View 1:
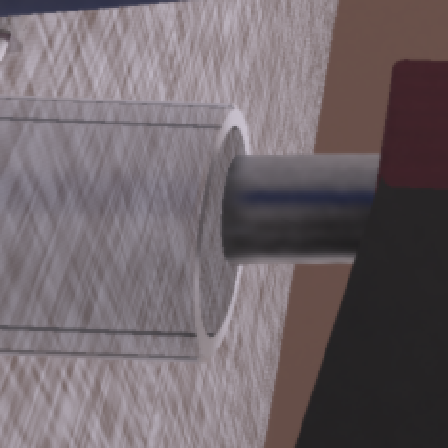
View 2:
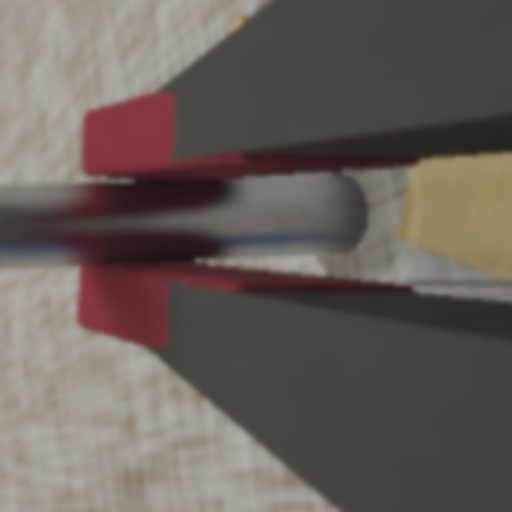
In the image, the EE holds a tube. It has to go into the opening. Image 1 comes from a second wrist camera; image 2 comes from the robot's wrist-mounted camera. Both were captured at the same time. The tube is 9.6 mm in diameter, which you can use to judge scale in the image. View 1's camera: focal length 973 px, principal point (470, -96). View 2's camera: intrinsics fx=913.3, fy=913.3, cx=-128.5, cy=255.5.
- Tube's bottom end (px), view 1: (234, 208)
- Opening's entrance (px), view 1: (225, 228)
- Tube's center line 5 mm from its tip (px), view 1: (289, 208)
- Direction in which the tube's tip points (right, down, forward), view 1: [-1.00, 0.01, 0.00]
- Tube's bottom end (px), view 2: (340, 214)
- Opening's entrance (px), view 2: (354, 208)
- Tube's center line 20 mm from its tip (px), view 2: (182, 220)
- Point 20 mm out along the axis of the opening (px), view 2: (194, 204)
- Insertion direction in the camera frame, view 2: [0.99, 0.01, 0.17]
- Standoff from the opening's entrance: 0.4 mm
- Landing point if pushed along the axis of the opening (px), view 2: (343, 214)
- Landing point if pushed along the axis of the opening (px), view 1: (229, 208)
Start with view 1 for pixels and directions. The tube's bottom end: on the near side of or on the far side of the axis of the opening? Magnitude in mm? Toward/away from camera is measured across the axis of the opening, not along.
Far side, 1.0 mm
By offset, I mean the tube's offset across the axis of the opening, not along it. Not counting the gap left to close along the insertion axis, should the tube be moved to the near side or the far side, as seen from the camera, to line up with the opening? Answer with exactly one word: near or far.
near
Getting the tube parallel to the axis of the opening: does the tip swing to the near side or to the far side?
Near side
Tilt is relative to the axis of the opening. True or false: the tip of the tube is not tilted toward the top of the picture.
True
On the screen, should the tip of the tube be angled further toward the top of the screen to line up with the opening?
Yes
